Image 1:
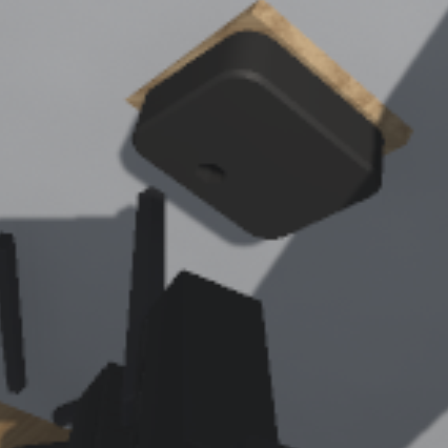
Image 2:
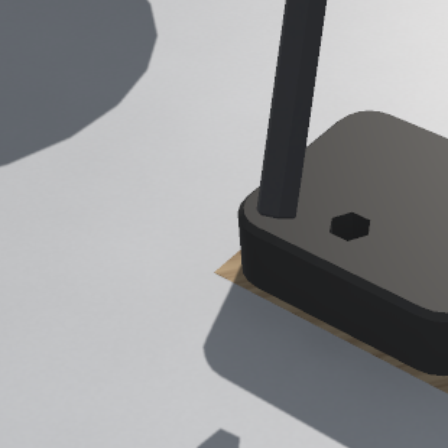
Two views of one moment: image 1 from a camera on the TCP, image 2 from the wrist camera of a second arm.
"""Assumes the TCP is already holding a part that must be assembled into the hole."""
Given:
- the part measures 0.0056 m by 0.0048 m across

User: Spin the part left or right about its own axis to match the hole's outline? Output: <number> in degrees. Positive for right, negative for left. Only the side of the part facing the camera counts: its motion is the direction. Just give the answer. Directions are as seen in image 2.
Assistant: -13

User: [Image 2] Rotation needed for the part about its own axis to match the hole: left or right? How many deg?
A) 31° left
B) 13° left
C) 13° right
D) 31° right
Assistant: B

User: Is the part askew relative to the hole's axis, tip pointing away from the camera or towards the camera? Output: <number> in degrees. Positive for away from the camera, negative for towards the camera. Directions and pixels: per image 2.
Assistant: -33

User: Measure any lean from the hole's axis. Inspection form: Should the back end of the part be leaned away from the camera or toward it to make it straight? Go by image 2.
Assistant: The back end should be leaned 33° toward the camera.

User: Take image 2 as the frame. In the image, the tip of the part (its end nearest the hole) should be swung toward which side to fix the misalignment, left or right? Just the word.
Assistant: right

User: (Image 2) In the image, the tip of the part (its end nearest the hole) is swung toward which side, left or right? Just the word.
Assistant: left

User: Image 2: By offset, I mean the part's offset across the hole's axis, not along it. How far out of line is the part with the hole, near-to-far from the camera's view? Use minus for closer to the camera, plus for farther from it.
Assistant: -3.8 mm

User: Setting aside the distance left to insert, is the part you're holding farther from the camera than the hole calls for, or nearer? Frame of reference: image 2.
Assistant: Nearer

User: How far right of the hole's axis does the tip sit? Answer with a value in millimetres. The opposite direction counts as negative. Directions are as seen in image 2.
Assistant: -9.7

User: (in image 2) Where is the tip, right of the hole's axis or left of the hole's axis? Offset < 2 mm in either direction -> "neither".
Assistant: Left

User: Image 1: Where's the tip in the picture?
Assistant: (151, 200)

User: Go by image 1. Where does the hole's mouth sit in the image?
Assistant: (211, 173)

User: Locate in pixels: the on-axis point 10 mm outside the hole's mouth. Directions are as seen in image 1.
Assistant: (200, 218)

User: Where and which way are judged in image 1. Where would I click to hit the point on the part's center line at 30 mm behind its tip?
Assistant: (148, 275)

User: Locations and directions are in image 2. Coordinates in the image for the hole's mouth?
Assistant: (349, 226)

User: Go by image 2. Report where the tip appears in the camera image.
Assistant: (275, 215)

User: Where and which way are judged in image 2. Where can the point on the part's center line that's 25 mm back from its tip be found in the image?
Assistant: (303, 21)

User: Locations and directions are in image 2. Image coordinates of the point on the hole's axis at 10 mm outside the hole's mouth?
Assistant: (349, 167)

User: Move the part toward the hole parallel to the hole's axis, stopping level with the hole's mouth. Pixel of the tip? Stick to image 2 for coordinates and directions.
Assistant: (277, 247)

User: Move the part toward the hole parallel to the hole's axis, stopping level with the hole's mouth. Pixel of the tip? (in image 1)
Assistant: (158, 176)
